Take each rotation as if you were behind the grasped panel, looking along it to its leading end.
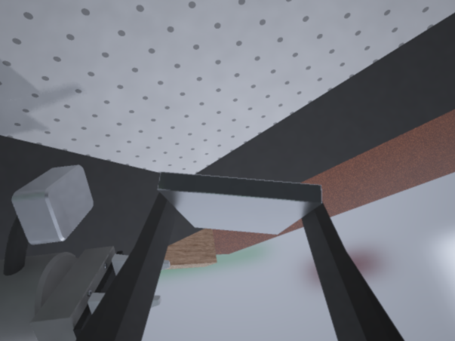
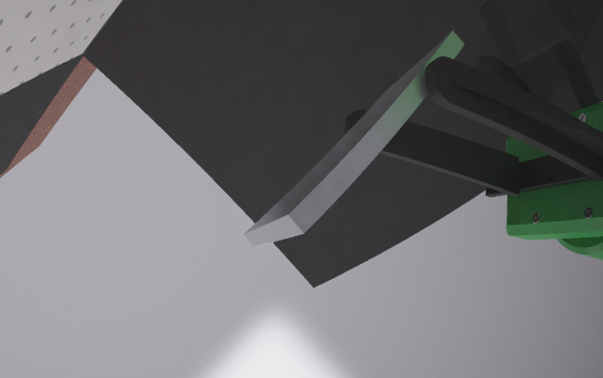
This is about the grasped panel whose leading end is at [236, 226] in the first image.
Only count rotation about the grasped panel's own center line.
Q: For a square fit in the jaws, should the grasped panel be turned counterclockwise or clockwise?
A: Counterclockwise
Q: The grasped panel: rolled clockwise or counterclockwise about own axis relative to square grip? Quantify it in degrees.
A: Clockwise, 4.8°
